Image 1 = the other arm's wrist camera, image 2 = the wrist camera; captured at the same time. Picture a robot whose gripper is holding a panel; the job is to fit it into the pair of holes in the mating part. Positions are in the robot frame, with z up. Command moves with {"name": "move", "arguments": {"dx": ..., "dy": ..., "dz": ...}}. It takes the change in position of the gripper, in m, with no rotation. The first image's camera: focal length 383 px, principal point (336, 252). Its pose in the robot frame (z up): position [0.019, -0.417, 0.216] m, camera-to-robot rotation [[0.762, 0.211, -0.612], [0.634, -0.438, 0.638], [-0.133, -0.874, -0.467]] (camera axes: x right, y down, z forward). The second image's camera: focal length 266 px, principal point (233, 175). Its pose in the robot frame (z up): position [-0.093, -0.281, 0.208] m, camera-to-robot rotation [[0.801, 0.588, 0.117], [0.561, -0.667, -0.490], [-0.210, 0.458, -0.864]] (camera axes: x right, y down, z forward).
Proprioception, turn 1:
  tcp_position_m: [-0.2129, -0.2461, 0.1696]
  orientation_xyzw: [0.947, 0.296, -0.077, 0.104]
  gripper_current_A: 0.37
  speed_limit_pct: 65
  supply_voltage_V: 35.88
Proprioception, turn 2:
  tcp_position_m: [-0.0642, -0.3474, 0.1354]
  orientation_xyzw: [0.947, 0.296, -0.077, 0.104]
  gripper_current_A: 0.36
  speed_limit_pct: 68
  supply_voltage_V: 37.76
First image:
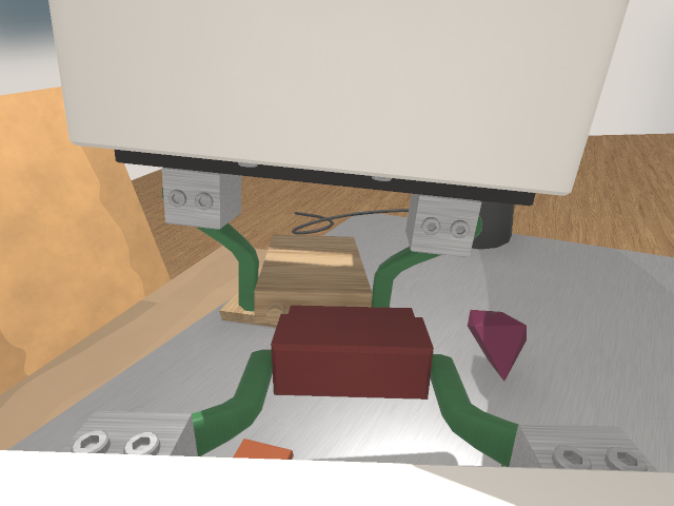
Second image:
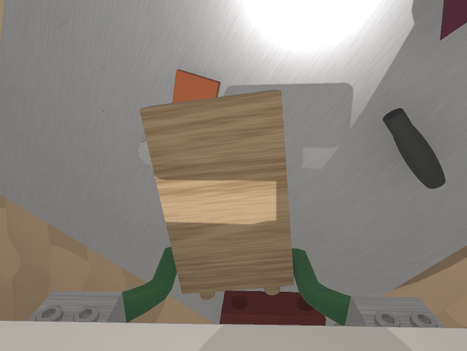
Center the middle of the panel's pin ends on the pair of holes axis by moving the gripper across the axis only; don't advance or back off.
{"name": "move", "arguments": {"dx": 0.0090, "dy": 0.0071, "dz": -0.0010}}
